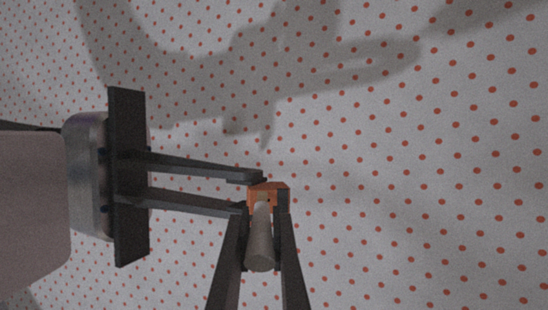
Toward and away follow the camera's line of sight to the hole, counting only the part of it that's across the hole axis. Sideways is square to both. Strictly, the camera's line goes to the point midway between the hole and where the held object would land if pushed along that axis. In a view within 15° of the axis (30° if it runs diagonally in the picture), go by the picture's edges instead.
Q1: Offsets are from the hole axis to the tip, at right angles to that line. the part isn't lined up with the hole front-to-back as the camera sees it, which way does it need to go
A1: back, away from the camera
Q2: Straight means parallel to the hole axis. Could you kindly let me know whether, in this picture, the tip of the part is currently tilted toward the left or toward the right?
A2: The tip is tilted toward the right.
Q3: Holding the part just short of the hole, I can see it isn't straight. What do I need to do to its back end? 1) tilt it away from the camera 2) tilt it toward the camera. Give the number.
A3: 2
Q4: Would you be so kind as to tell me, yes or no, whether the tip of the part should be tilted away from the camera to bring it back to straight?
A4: Yes
